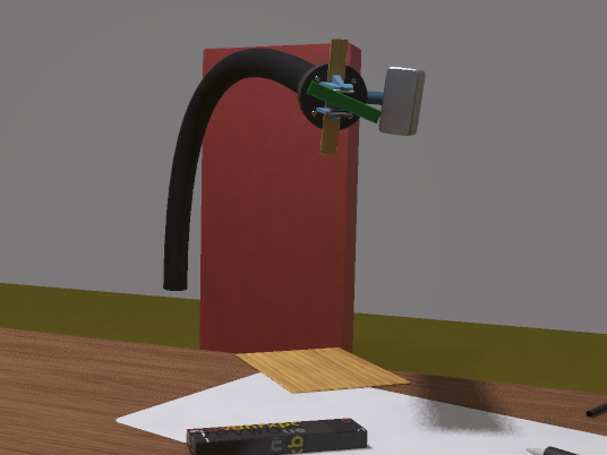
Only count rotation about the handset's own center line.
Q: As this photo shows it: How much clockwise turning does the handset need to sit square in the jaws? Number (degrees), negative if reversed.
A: -19
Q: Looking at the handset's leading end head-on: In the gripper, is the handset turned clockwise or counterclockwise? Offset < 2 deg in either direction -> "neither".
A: Clockwise
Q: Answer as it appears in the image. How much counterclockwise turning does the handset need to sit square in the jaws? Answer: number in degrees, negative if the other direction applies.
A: 19
